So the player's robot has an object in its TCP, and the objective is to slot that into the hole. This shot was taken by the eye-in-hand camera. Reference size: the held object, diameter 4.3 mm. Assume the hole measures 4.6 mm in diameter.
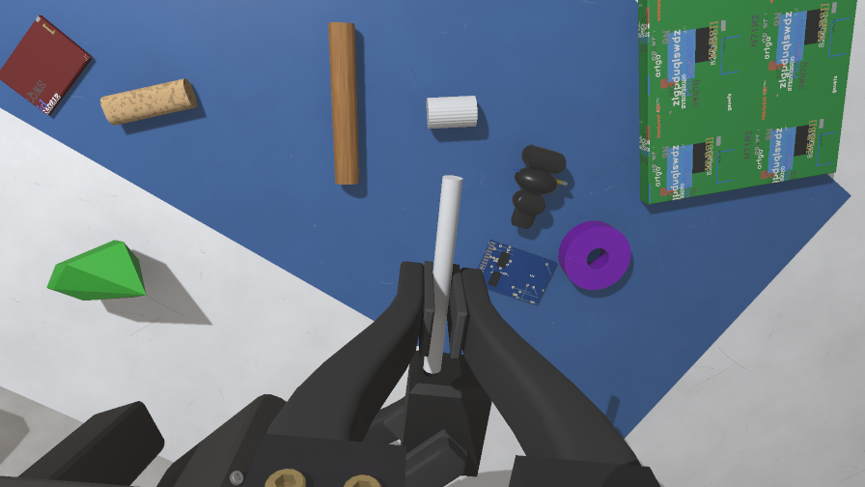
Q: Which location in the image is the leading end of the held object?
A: [432, 368]
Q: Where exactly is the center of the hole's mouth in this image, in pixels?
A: [431, 372]
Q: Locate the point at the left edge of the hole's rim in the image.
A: [423, 371]
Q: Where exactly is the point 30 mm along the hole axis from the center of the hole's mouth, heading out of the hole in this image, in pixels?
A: [444, 277]
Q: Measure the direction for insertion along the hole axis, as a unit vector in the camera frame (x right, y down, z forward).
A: [-0.12, 0.93, 0.34]
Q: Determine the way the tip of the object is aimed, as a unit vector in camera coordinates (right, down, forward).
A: [-0.09, 0.93, 0.35]
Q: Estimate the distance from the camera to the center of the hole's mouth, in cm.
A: 14.7 cm
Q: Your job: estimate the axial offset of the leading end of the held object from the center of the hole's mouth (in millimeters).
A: 12 mm
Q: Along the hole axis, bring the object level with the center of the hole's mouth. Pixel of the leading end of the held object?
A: [426, 408]
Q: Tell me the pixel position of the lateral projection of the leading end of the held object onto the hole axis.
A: [436, 335]
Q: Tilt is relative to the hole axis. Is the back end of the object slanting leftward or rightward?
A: It slants leftward.
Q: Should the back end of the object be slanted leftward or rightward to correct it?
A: It should be slanted rightward.
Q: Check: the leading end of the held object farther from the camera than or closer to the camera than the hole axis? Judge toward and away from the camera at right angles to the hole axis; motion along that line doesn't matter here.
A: closer
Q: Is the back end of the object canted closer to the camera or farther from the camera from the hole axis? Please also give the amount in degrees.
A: 0 degrees
